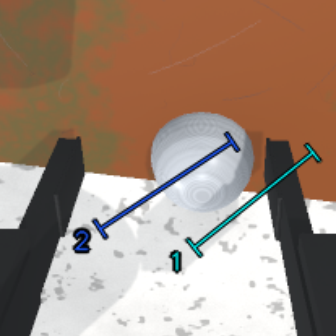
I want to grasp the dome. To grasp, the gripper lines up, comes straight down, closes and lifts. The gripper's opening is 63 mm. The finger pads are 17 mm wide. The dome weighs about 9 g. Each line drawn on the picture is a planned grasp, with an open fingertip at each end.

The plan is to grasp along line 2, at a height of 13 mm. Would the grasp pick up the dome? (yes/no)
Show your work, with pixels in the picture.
Open fingertips: [100, 229] and [232, 141]
Way in: clear.
The fingers overlap it by 6 mm from their tips.
They meet a corner or a slope.
That's too steep for friction to hold.
Answer: no
